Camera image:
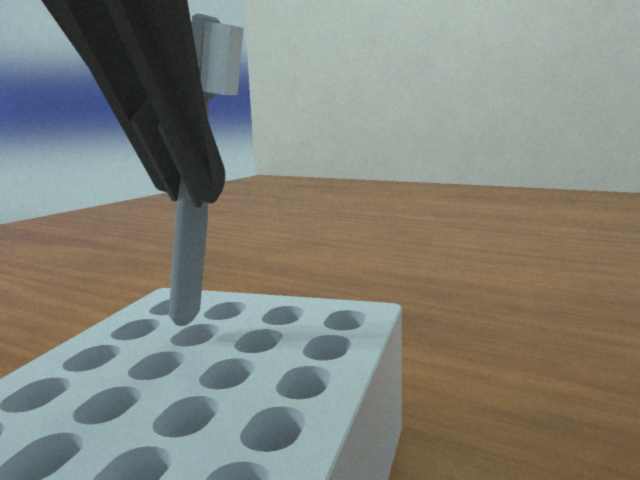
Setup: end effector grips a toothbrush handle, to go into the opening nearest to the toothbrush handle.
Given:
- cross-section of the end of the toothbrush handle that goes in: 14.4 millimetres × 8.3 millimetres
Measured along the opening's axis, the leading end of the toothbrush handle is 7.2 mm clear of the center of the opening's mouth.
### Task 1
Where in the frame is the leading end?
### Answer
(184, 321)
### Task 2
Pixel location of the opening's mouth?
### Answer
(195, 334)
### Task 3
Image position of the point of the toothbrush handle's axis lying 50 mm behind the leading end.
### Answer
(193, 192)
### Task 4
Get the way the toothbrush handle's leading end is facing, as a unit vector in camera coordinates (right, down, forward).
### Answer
[-0.14, 0.94, 0.30]
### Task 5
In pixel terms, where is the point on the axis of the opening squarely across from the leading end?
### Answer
(193, 317)
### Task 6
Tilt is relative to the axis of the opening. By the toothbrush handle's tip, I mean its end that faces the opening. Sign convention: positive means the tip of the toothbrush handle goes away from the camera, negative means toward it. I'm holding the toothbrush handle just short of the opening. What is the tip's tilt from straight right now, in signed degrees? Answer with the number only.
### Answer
6
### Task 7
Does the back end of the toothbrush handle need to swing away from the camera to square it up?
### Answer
Yes
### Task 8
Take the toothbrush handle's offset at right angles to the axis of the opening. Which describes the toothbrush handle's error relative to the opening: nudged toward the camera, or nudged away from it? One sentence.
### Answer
It's nudged toward the camera.
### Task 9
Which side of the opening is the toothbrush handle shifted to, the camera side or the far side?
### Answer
The camera side, 3.2 mm.
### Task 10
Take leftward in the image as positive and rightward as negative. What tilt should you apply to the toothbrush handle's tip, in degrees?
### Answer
-9°
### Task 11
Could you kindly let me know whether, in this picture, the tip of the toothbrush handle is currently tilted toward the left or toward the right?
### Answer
The tip is tilted toward the left.
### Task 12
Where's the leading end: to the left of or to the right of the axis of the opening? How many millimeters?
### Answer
left, 3.7 mm
